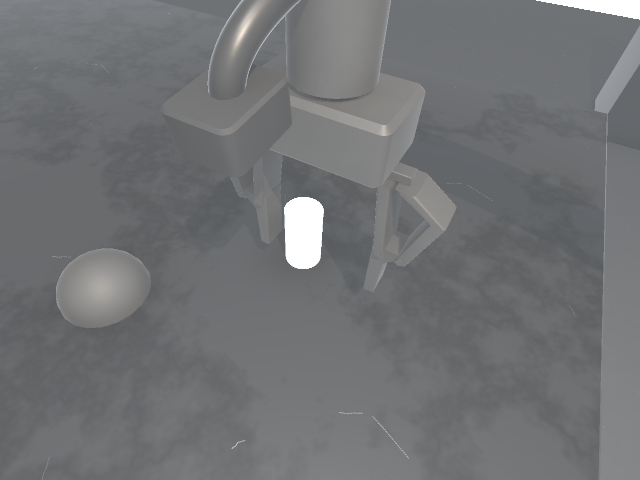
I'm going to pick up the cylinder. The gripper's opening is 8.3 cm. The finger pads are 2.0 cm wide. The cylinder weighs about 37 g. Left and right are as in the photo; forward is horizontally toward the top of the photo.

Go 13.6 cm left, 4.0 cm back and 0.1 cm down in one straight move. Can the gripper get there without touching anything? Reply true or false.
false
